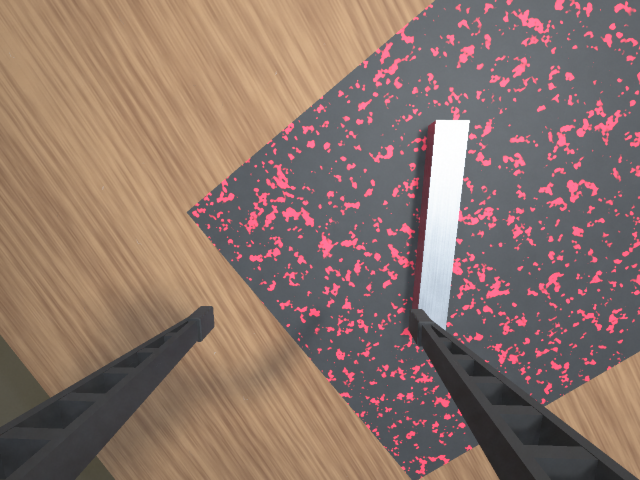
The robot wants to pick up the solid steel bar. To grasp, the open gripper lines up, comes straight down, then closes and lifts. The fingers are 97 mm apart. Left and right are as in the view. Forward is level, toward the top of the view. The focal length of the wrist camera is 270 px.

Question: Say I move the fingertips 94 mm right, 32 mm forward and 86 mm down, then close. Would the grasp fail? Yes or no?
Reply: No
